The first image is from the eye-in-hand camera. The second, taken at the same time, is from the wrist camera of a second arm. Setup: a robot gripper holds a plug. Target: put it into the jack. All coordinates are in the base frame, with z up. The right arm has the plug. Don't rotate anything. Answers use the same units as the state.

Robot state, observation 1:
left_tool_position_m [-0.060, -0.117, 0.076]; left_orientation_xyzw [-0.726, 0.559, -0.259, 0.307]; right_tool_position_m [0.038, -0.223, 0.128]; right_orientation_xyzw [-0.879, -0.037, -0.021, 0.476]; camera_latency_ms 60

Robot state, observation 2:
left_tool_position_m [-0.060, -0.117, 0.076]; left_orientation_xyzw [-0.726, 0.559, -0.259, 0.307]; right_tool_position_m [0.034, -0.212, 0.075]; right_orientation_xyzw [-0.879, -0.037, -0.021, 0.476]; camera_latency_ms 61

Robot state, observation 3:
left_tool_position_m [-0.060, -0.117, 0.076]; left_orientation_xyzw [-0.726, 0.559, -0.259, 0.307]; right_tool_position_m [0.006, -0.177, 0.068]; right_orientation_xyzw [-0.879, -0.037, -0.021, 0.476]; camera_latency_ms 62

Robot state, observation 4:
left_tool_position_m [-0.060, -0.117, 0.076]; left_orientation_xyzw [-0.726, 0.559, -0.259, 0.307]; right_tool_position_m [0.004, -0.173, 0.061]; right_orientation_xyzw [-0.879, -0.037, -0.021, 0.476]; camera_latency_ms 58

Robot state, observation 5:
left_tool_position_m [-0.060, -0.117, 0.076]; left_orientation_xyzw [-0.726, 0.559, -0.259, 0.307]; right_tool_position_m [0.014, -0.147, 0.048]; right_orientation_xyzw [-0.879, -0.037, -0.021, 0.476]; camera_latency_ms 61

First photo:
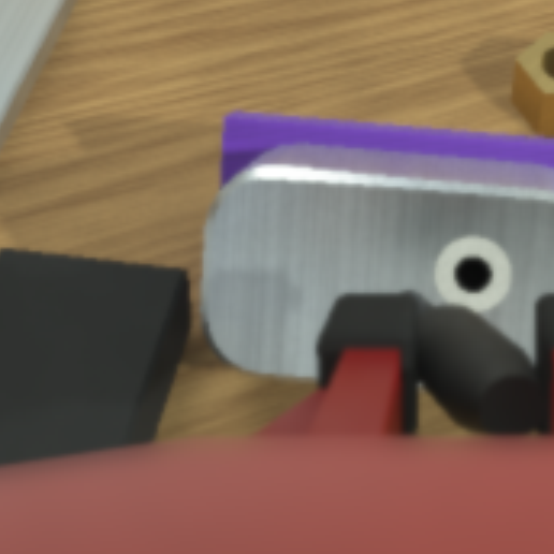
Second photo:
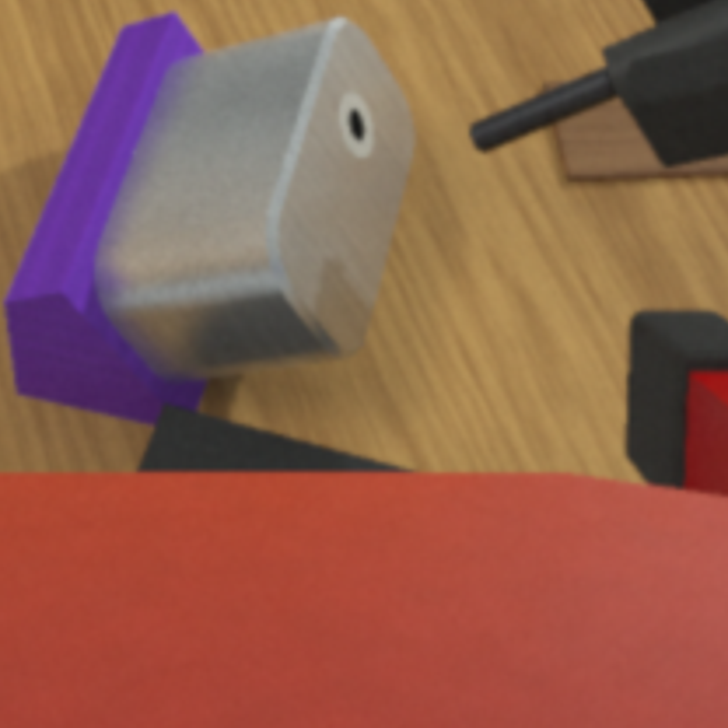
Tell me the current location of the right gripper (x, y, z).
[0.014, -0.147, 0.048]
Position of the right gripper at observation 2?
[0.034, -0.212, 0.075]
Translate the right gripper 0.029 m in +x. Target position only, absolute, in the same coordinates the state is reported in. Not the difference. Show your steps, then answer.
Now at [0.014, -0.147, 0.048]
Move by [0.029, 0.000, 0.000]
x: 0.014 + 0.029 = 0.043
y: -0.147 + 0.000 = -0.147
z: 0.048 + 0.000 = 0.048
Answer: [0.043, -0.147, 0.048]
